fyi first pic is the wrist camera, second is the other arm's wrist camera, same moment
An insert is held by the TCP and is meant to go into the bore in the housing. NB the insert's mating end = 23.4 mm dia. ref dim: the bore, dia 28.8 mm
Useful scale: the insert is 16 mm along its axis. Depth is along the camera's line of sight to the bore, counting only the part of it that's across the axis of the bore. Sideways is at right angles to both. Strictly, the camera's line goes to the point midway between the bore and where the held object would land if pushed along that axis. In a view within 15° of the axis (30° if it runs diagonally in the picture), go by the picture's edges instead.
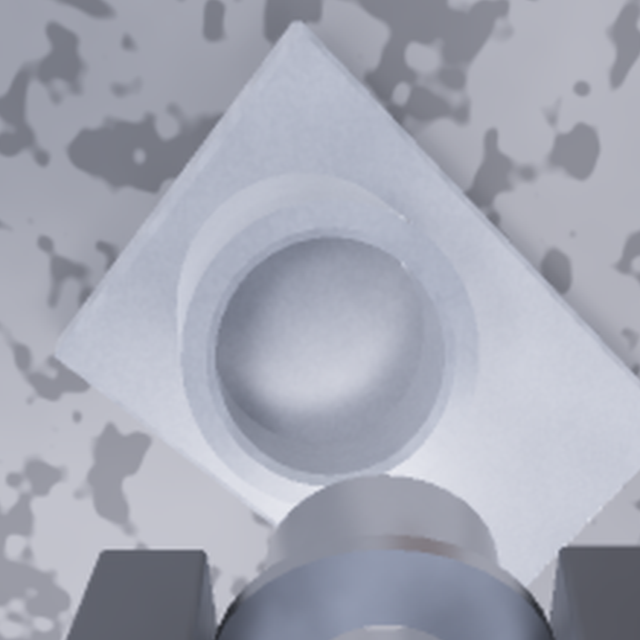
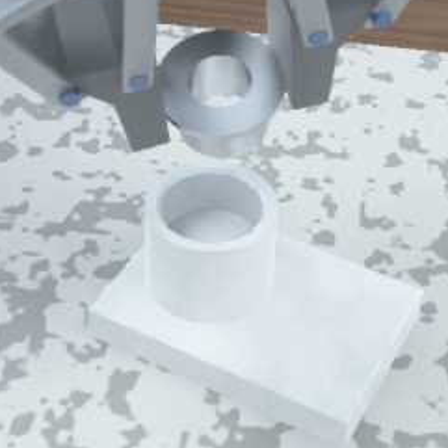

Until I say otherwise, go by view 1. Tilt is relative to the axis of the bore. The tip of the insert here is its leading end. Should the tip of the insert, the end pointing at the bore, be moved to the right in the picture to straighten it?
No
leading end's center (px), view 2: (223, 119)
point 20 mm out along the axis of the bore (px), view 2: (213, 149)
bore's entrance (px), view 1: (333, 364)
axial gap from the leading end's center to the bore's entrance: 39.1 mm
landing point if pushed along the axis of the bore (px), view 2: (219, 231)
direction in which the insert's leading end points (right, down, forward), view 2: [0.00, 0.57, 0.82]
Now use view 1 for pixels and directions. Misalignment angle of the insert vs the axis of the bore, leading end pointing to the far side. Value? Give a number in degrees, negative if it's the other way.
-11.1
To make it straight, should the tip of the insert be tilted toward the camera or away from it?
The tip should be tilted 11.1° away from the camera.
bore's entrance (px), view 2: (211, 204)
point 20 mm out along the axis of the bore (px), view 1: (357, 409)
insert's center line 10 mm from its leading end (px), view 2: (221, 96)
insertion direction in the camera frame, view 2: [-0.07, 0.79, 0.61]
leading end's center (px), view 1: (382, 573)
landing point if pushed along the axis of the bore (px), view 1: (332, 452)
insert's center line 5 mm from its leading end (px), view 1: (383, 606)
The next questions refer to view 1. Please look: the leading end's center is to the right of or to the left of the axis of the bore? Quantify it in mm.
4.9 mm left
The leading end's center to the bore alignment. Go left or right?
right
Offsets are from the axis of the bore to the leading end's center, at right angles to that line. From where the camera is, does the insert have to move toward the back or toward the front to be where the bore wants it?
front
